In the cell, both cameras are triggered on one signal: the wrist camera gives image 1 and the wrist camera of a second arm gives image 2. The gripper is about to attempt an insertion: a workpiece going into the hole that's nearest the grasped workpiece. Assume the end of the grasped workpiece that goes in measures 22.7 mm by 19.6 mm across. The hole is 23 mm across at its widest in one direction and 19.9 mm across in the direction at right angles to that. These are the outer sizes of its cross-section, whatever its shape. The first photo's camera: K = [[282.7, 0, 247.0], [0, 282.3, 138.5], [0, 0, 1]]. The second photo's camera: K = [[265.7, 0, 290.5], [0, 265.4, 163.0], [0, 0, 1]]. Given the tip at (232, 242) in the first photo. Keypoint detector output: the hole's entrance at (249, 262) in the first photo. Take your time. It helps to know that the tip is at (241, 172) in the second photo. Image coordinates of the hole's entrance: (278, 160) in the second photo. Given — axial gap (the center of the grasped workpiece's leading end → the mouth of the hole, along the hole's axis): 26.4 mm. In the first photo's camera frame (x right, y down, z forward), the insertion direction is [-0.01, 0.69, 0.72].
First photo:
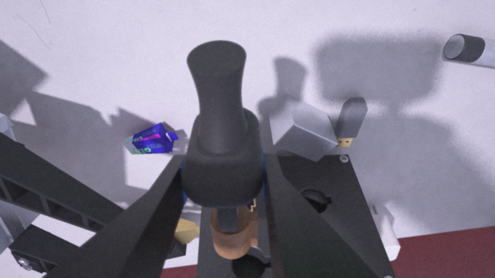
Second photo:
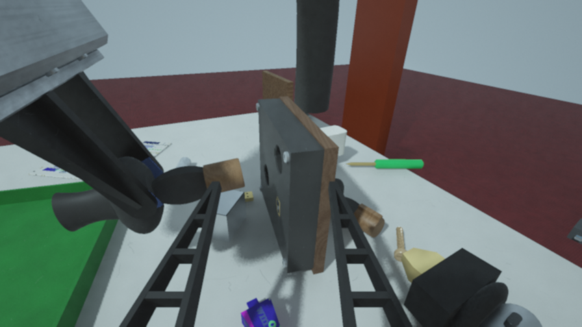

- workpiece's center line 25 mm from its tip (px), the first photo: (230, 212)
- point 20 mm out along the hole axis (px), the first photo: (249, 248)
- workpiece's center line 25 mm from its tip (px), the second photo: (202, 181)
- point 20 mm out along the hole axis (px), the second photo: (249, 163)
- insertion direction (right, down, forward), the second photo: [0.96, -0.11, 0.25]
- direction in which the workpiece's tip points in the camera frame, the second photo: [0.95, -0.22, 0.20]
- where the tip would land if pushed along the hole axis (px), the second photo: (281, 167)
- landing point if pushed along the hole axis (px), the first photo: (233, 261)

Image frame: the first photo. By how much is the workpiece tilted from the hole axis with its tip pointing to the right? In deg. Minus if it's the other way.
1

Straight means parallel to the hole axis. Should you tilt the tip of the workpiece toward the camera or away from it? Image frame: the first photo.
away

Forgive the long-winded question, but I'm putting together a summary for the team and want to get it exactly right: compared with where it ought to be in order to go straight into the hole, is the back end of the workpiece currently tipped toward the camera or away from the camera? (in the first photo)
Away

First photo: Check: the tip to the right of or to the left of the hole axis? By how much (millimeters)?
9 mm left

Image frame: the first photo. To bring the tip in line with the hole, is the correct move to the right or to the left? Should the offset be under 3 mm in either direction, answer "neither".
right

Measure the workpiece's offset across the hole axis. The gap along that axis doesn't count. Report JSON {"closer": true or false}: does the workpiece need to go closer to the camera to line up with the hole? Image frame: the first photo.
{"closer": true}

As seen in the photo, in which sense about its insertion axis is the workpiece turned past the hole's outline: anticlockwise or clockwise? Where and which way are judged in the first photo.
clockwise

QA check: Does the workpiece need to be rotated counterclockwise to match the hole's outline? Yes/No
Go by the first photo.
Yes

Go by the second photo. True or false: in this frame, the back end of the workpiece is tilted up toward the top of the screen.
False

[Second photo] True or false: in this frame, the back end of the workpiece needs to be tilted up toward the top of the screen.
True
